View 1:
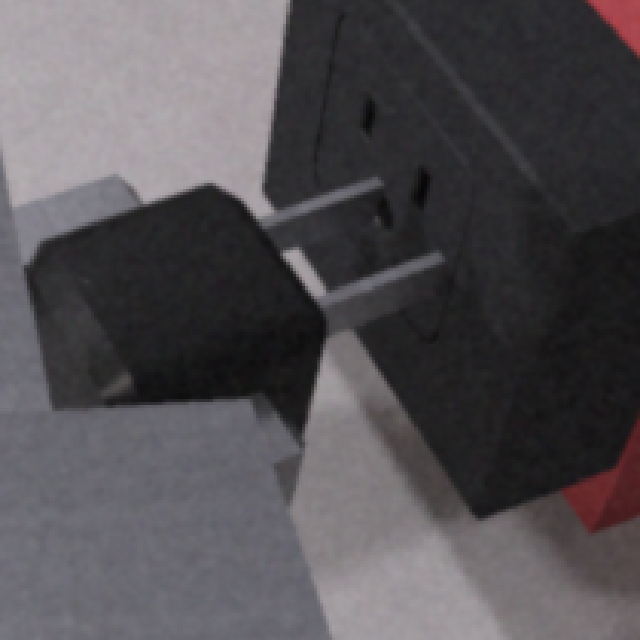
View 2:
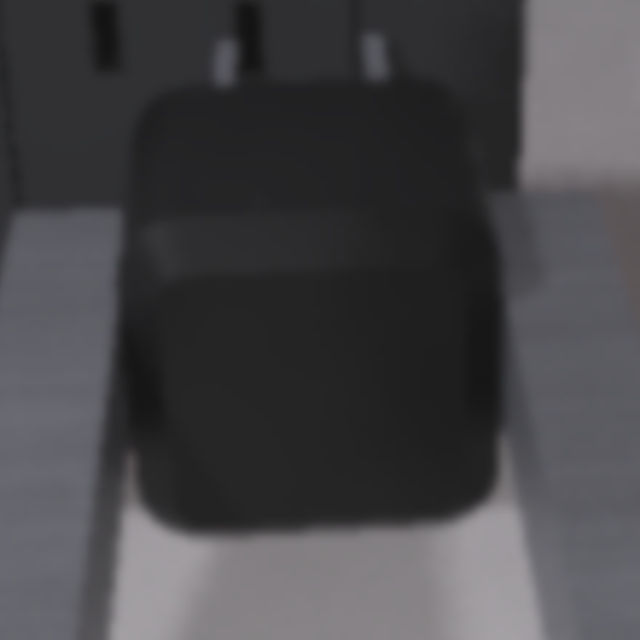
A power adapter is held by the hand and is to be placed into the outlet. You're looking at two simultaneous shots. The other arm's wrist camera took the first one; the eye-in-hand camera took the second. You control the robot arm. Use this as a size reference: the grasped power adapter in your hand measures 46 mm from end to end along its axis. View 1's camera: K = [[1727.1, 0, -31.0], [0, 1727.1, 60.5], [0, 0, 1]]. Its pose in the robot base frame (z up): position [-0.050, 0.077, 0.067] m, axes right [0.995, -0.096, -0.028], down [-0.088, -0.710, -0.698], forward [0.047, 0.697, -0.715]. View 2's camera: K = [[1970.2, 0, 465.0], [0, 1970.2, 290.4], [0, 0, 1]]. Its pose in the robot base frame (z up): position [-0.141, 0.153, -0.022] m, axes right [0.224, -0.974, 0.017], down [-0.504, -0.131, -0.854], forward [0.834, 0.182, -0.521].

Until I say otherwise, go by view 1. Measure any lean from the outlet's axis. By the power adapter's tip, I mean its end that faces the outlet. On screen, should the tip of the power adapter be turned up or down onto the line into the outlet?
down
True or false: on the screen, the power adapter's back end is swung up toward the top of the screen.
False
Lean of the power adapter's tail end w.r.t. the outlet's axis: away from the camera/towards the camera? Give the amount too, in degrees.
Towards, 3°
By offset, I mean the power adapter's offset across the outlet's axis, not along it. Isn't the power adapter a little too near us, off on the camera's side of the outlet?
Yes
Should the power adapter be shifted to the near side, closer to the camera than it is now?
No
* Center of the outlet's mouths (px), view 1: (387, 180)
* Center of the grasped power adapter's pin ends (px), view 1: (401, 261)
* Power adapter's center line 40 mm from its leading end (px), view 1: (105, 372)
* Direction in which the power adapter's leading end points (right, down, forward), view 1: [0.92, -0.28, 0.28]
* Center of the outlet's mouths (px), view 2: (181, 91)
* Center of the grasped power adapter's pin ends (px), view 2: (303, 123)
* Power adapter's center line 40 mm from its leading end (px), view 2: (314, 360)
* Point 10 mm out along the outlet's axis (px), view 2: (171, 142)
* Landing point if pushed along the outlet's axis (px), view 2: (305, 101)
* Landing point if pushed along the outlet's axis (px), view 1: (432, 250)
